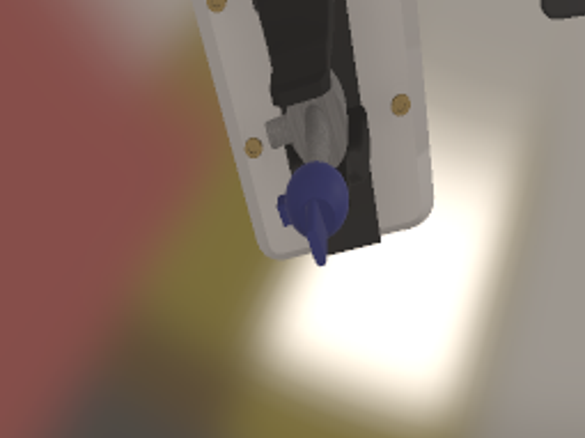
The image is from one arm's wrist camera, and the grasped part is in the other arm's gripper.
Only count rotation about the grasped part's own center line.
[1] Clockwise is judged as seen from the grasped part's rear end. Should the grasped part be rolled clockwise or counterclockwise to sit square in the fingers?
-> Counterclockwise
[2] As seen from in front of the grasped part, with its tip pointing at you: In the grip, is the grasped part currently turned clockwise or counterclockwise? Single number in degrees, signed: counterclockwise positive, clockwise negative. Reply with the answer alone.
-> 6
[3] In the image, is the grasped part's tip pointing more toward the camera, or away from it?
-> Toward
